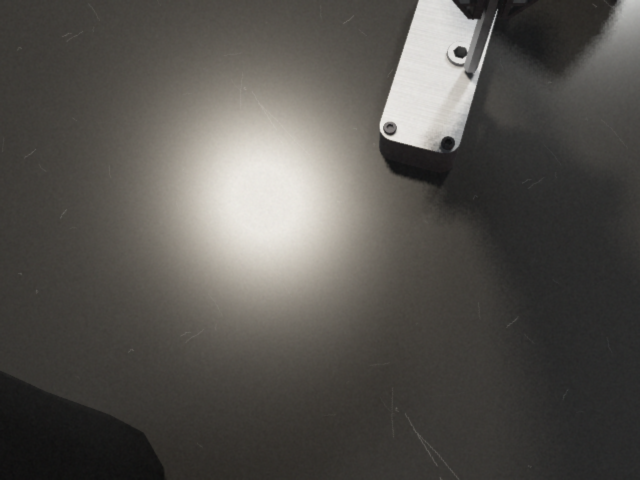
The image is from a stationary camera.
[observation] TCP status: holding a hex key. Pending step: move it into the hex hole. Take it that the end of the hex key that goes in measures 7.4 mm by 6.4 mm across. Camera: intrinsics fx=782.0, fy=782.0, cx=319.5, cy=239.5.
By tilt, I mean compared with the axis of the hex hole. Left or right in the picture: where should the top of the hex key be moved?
Left
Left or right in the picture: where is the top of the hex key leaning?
Right
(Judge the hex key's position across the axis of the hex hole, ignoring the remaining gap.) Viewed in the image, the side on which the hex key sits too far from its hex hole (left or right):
Right
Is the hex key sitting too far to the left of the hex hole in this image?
No
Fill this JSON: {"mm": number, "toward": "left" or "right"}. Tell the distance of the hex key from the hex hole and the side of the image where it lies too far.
{"mm": 7, "toward": "right"}
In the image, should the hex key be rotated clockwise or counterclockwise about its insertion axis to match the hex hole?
clockwise
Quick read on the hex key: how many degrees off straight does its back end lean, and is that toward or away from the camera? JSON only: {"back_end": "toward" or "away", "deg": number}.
{"back_end": "away", "deg": 4}
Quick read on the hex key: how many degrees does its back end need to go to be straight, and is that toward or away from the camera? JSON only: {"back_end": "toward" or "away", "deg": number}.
{"back_end": "toward", "deg": 4}
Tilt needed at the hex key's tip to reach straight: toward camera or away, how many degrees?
Away, 4°
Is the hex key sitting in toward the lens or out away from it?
in
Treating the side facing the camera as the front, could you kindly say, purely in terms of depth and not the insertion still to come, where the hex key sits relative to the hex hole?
In front of it
